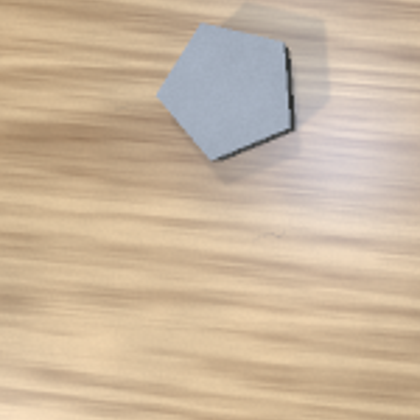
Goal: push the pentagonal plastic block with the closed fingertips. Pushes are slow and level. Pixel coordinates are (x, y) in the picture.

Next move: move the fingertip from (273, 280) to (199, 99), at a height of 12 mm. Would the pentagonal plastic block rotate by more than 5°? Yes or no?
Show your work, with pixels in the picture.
In the picture, it goes mostly up.
The center of mass is at (233, 92).
The push's line passes left of the center of mass.
Pushing up, left of the center of mass, turns it clockwise.
Answer: Yes
